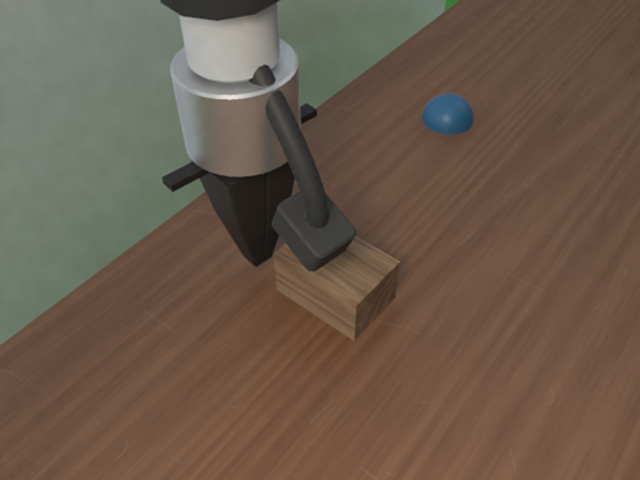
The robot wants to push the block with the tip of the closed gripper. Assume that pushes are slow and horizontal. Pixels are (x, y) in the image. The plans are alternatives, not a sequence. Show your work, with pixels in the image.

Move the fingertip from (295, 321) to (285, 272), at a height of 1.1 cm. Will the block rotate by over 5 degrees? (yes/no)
Center of mass: (335, 276)
Looking along the push, its line passes 3.4 cm left of the center of mass.
Pushing on the left turns it clockwise.
Answer: yes

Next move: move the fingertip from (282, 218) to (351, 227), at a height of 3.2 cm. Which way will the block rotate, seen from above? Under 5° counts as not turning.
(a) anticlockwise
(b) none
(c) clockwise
Center of mass: (335, 276)
Looking along the push, its line passes 3.8 cm left of the center of mass.
Pushing on the left turns it clockwise.
Answer: c

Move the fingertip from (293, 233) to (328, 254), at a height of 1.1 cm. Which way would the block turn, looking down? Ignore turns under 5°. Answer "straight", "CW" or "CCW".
Center of mass: (335, 276)
Looking along the push, its line passes 2.0 cm left of the center of mass.
Pushing on the left turns it clockwise.
Answer: CW

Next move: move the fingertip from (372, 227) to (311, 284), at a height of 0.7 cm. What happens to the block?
Center of mass: (335, 276)
Looking along the push, its line passes 1.6 cm right of the center of mass.
Pushing on the right turns it counterclockwise.
Answer: It slides, and turns counterclockwise by about 40° (seen from above).

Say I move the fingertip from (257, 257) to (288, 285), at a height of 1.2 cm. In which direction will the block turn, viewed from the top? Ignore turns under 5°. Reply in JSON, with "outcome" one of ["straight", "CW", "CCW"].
Center of mass: (335, 276)
Looking along the push, its line passes 2.7 cm right of the center of mass.
Pushing on the right turns it counterclockwise.
Answer: {"outcome": "CCW"}
